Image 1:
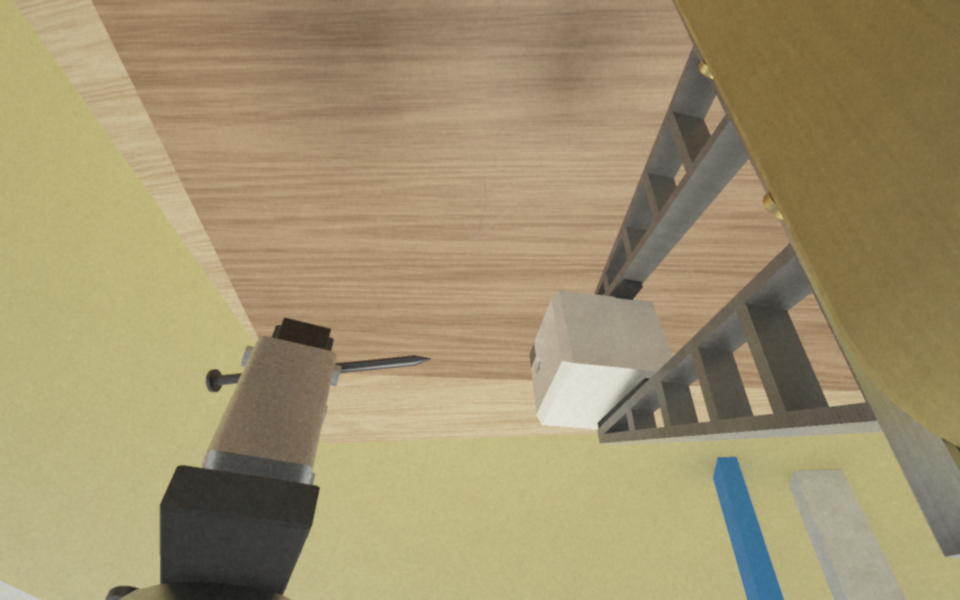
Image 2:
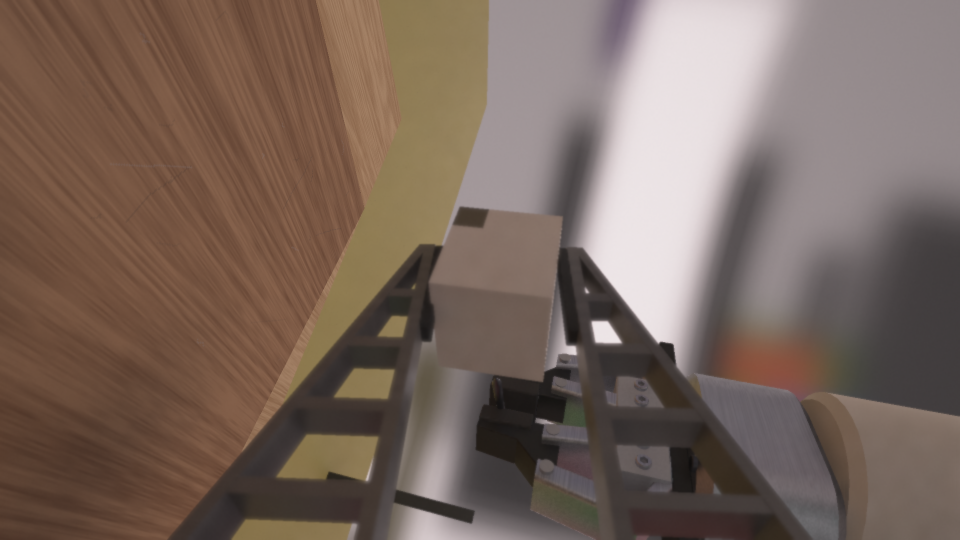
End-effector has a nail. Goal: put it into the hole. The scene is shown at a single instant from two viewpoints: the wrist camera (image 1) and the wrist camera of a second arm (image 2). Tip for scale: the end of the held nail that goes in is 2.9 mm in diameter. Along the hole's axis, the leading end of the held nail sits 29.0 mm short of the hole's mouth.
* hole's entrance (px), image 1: (537, 365)
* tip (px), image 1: (431, 358)
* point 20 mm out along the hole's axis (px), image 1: (465, 358)
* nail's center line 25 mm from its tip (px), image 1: (340, 368)
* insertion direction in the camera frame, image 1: [0.98, 0.11, 0.15]
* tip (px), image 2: (495, 378)
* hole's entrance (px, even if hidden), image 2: (497, 318)
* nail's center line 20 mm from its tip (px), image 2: (499, 398)
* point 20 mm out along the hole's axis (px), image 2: (496, 366)
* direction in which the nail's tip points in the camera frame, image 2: [-0.08, -0.52, -0.85]
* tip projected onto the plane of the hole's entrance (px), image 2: (496, 311)
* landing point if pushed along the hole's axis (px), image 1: (535, 368)
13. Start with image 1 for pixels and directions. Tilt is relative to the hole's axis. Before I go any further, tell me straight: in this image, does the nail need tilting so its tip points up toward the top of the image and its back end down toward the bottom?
No
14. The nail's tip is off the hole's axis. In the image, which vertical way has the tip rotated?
Up
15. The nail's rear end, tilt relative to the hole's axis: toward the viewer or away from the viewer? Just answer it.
away
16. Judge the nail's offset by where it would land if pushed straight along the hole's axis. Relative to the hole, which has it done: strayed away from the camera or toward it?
away
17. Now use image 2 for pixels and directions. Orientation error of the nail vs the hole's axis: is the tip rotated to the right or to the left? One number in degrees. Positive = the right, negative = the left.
-3.3
